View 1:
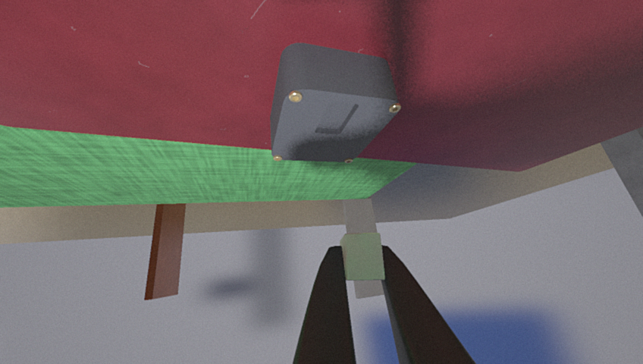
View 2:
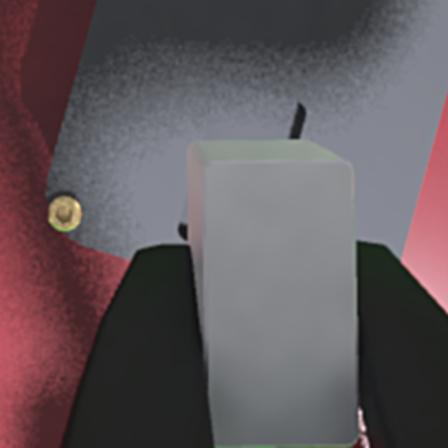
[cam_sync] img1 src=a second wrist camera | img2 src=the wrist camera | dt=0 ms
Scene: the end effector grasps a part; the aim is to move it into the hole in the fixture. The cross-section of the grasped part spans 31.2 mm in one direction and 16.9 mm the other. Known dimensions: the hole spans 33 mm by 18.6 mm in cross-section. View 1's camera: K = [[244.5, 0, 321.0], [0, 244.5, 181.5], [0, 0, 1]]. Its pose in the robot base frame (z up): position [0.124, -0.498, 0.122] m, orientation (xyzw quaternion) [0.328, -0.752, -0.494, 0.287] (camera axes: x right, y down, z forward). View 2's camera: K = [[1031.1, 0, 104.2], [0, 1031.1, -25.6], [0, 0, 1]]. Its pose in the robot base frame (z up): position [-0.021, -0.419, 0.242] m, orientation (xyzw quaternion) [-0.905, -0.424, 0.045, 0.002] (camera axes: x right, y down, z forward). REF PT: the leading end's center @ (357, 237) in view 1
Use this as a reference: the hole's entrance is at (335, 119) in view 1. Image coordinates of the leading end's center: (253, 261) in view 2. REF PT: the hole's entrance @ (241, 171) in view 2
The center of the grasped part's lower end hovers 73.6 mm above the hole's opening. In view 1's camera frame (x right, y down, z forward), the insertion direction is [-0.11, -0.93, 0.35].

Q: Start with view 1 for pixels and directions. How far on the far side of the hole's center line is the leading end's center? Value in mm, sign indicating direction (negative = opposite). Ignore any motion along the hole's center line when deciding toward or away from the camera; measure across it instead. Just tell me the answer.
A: -0.3
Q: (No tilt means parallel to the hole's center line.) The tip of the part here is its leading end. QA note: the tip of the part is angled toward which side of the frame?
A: Right
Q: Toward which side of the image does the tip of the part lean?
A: Right
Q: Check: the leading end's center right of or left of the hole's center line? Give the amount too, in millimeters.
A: 2.5 mm right
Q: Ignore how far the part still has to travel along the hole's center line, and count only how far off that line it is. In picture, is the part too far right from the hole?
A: Yes
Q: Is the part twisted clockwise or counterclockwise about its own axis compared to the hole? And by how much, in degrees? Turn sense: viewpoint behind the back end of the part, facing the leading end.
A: 16° counterclockwise
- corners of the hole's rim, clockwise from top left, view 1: (329, 101), (359, 104), (339, 134), (314, 132)
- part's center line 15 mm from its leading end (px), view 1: (359, 267)
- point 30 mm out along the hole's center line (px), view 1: (341, 162)
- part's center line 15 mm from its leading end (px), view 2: (272, 290)
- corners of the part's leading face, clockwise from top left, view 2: (186, 140), (315, 139), (320, 383), (189, 385)
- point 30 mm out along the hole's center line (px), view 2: (251, 197)
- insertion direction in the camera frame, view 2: [0.08, 0.04, 1.00]
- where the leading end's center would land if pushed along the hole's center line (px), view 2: (230, 175)
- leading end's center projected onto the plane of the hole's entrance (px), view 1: (339, 118)
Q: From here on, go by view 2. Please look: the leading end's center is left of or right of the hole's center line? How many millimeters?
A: 2.4 mm left
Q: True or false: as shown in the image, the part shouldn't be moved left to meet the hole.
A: True
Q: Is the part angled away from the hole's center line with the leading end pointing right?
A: no
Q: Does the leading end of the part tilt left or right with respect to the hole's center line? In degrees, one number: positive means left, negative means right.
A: 5
